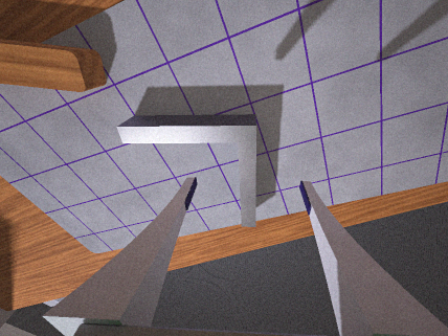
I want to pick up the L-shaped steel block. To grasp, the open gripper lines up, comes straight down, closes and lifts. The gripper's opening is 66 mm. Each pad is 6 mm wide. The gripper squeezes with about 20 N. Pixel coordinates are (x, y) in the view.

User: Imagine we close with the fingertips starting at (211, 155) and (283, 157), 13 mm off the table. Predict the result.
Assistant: It's held firmly, and lifts cleanly.
